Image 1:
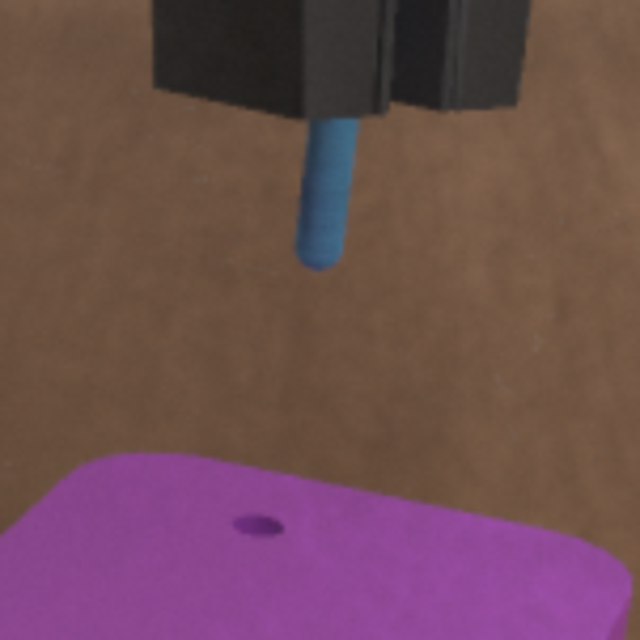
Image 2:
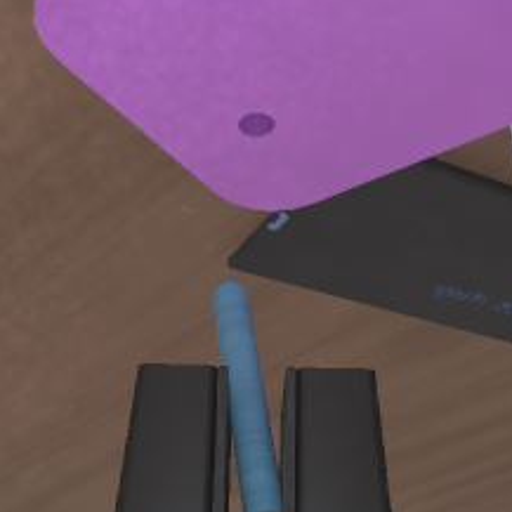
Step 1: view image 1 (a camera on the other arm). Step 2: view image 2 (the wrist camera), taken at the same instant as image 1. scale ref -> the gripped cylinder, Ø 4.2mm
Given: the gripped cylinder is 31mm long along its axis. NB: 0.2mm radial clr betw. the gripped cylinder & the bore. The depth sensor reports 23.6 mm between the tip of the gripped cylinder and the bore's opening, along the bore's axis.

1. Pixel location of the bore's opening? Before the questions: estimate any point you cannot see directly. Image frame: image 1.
(258, 525)
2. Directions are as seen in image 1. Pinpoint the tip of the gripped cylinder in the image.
(316, 267)
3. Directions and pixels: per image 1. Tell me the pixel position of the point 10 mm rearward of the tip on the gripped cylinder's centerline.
(328, 164)
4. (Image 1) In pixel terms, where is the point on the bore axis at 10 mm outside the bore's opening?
(268, 421)
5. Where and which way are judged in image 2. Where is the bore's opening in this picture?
(256, 125)
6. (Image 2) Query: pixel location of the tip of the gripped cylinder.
(228, 284)
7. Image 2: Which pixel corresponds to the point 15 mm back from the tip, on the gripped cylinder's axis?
(244, 388)
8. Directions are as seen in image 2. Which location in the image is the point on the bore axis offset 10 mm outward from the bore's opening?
(258, 188)
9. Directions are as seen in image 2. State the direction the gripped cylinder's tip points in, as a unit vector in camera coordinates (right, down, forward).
[-0.15, -0.80, 0.58]
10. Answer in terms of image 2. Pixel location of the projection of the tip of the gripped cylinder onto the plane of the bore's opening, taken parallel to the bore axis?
(225, 128)
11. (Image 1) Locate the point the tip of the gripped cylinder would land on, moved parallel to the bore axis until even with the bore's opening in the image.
(289, 515)
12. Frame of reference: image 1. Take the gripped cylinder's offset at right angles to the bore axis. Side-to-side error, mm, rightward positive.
2.7 mm
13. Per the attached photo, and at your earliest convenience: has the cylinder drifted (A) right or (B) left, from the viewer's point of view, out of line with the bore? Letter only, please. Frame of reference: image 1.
A
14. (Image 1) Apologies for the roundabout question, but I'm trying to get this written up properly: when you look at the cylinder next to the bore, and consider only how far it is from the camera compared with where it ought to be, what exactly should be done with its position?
Move it closer to the camera
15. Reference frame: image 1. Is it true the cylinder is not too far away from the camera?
No
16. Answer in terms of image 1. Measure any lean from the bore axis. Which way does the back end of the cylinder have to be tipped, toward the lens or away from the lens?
Away from the lens
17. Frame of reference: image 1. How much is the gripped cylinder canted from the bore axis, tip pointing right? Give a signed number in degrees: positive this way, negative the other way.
-1
